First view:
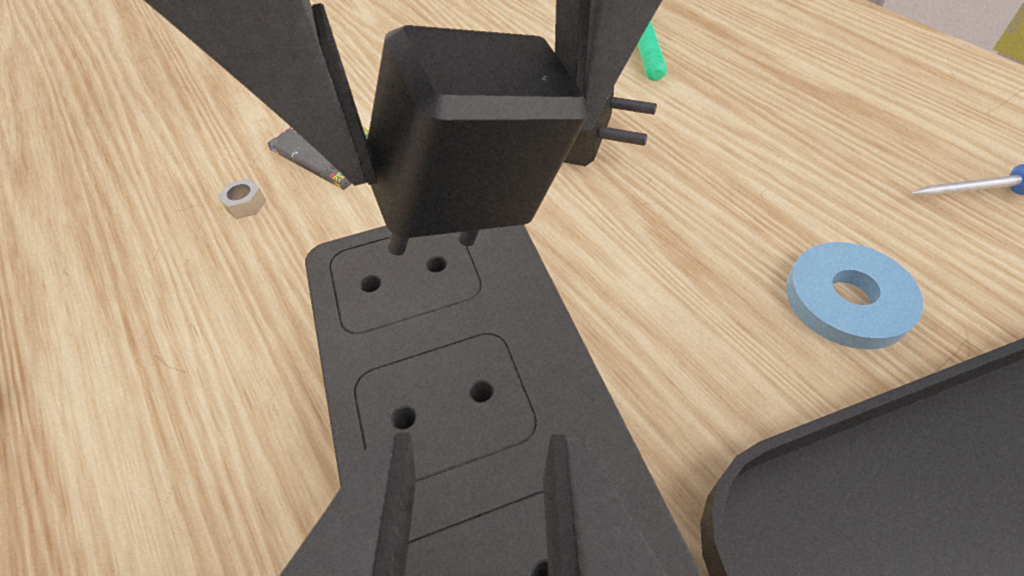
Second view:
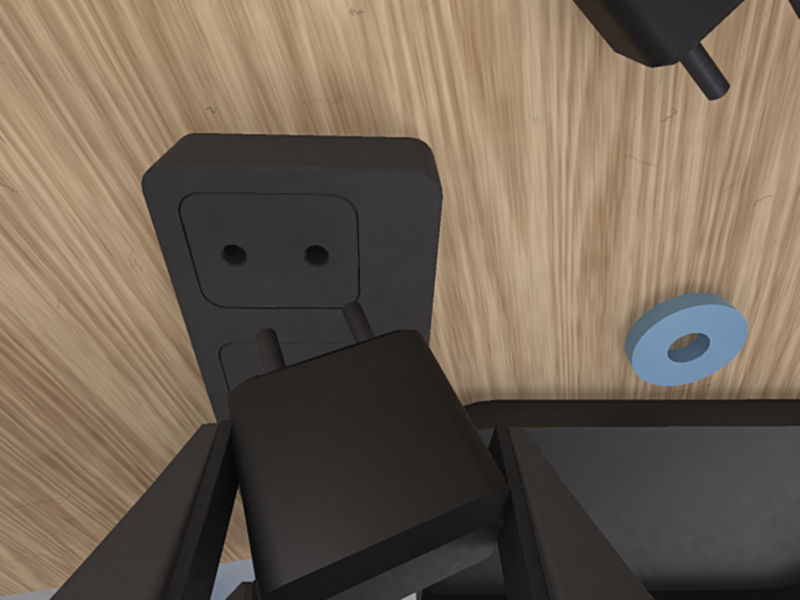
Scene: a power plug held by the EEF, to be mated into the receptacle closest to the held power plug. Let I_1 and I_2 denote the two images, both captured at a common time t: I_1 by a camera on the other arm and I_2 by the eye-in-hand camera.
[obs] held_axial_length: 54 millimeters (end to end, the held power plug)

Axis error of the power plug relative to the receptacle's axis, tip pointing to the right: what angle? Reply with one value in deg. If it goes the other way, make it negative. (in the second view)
-22.1

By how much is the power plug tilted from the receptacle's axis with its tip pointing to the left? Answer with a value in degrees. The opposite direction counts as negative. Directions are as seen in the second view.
22.1

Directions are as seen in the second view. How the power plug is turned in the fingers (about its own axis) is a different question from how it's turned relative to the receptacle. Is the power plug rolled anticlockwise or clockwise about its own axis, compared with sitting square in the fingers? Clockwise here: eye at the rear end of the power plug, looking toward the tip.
Anticlockwise
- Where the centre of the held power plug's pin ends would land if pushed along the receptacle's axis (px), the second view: (316, 280)
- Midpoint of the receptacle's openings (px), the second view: (275, 256)
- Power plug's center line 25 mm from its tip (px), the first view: (456, 174)
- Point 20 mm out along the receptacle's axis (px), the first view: (387, 224)
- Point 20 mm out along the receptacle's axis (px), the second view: (256, 309)
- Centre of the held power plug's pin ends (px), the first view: (432, 245)
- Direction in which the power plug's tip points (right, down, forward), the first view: [-0.34, 0.57, 0.75]
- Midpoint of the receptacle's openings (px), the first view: (403, 273)
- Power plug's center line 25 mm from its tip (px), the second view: (343, 415)

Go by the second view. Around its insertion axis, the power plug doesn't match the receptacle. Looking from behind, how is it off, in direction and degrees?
Counter-clockwise by 5.4°

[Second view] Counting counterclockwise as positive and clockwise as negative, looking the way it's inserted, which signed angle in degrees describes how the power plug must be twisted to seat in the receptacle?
-5.4°

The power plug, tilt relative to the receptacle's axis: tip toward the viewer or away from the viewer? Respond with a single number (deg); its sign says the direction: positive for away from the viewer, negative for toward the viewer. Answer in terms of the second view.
-1.0
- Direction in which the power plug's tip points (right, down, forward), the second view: [-0.38, -0.67, 0.64]

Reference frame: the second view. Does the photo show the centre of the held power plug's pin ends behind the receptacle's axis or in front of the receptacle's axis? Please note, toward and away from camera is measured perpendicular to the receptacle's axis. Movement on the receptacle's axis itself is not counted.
Behind

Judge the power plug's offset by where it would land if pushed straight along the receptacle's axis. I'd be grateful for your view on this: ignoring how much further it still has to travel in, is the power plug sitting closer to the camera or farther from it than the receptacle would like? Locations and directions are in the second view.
farther
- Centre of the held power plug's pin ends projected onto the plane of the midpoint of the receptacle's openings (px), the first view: (441, 282)
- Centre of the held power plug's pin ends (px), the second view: (309, 320)
